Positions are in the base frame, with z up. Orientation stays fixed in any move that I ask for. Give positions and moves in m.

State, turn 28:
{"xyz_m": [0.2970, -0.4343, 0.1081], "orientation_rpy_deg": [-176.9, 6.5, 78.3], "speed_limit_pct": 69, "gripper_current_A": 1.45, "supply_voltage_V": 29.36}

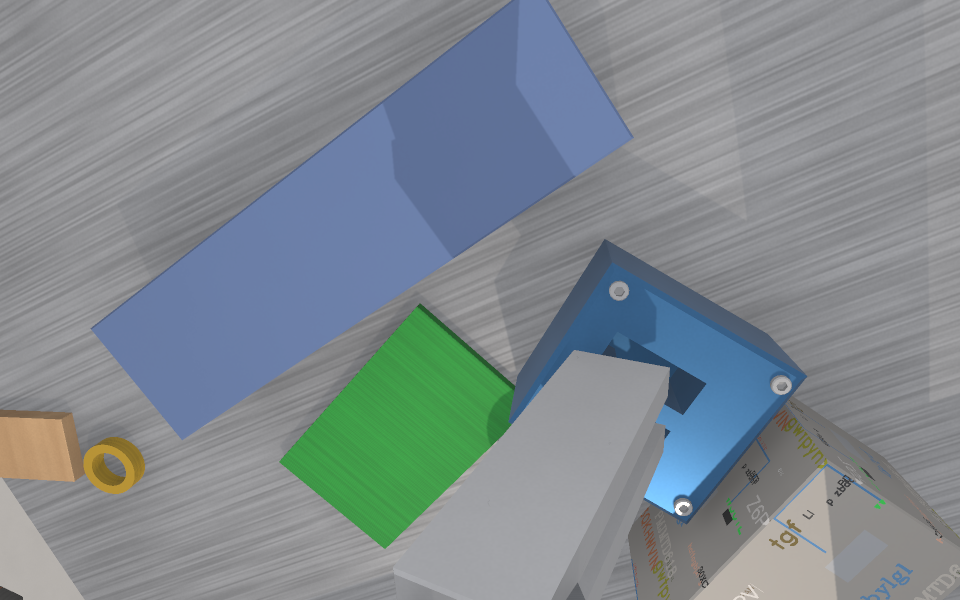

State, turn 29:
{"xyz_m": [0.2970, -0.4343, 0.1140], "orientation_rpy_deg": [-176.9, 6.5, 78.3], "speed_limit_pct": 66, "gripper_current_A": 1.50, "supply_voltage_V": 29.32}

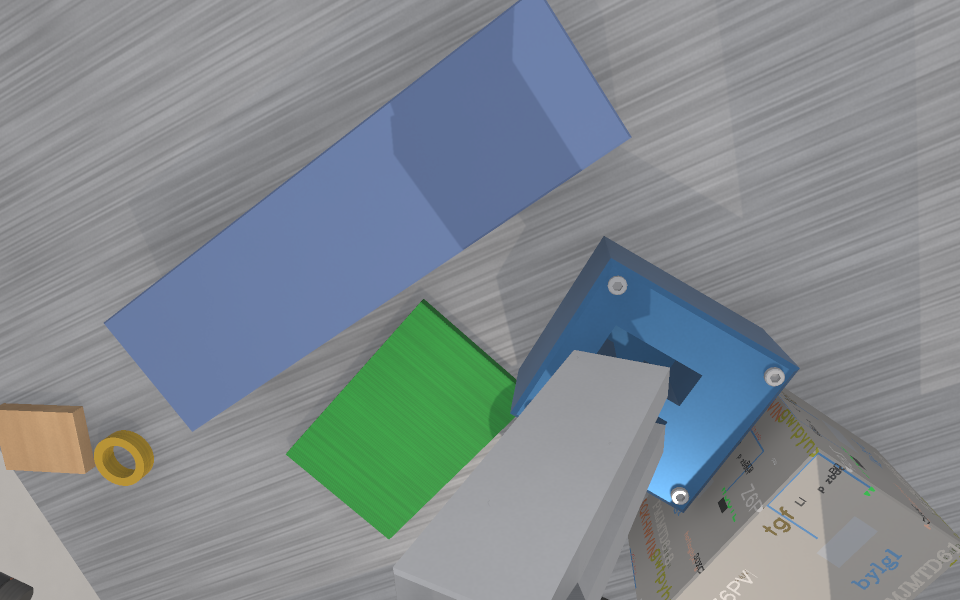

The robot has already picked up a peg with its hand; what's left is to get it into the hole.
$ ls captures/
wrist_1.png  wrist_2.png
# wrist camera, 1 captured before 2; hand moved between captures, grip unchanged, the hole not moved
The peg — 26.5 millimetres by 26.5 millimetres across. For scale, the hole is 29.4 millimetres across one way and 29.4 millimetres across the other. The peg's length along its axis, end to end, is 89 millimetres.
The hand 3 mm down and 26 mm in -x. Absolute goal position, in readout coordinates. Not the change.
[0.2710, -0.4343, 0.1110]

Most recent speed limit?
66%

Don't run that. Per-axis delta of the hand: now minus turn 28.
[0.0000, 0.0000, 0.0059]
